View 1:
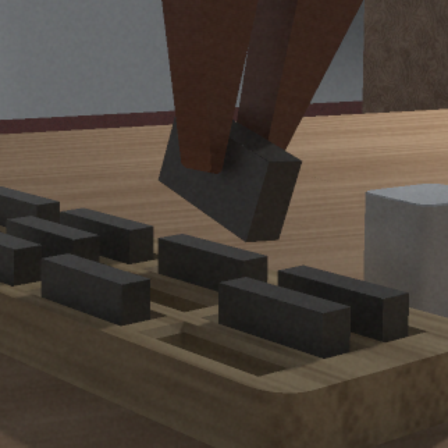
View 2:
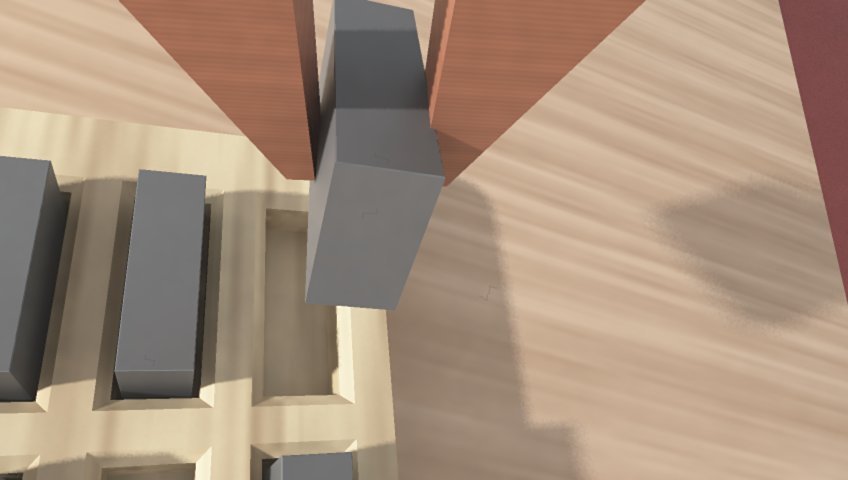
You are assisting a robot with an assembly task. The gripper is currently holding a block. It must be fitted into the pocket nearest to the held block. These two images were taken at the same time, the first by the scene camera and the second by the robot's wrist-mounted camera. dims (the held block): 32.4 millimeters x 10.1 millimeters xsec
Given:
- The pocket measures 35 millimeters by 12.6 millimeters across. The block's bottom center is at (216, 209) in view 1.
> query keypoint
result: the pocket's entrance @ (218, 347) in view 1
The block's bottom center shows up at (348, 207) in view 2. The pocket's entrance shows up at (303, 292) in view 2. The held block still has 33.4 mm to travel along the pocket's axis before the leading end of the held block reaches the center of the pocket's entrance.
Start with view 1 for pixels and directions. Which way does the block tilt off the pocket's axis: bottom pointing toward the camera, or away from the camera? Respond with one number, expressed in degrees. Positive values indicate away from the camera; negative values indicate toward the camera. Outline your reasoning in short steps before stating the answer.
If it were straight, the block would be seen about 78° from end-on
It's seen about 69° from end-on
Its top leans 78 - 69 = 9° toward the camera, so its bottom points away from the camera
So: 9
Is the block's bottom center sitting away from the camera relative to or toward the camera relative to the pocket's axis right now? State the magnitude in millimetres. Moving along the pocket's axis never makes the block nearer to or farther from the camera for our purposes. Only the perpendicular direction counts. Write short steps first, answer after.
View 1: bottom at (216, 209), pocket at (218, 347)
View 2: bottom at (348, 207), pocket at (303, 292)
Let g be the gap along the axis, d the offset away from view 1's camera, and s the offset to the right in view 1
s ≈ -1.0 mm
In view 1 it looks 32.2 mm out along the axis: 0.95 g + 0.3 d = 32.2
In view 2 it looks 12.3 mm out along the axis: 0.4 g - 0.84 d + 0.36 s = 12.3
Solving: g = 33.6 mm, d = 0.9 mm
So: away, 0.9 mm
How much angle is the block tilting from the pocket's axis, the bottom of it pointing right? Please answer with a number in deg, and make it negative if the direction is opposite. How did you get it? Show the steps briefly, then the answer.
Bottom at (216, 209)
20 mm back along its center line: (237, 133)
If it were straight, that would be at (216, 126)
The difference has a component of 20.6 px right
At about 4.38 px/mm, that's 20.6 / 4.38 = 4.7 mm
Its top leans asin(4.7 / 20) = 14° that way, so its bottom points left
So: -14
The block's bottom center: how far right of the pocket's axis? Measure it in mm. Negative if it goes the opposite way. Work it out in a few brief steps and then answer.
Bottom at (216, 209), pocket at (218, 347)
Gap along the axis ≈ 33.4 mm
Pushed straight in, it lands at (214, 345)
Its miss has a component of 4.2 px left
Scale that way ≈ 4.31 px/mm
Offset = 4.2 / 4.31 = 1.0 mm
So: -1.0
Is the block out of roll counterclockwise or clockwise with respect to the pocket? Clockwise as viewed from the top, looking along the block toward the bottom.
clockwise
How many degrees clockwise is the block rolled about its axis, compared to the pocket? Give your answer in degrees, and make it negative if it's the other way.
5
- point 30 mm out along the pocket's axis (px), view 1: (220, 224)
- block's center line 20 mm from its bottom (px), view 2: (381, 73)
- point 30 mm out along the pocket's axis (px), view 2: (342, 210)
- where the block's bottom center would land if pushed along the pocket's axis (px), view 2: (302, 300)
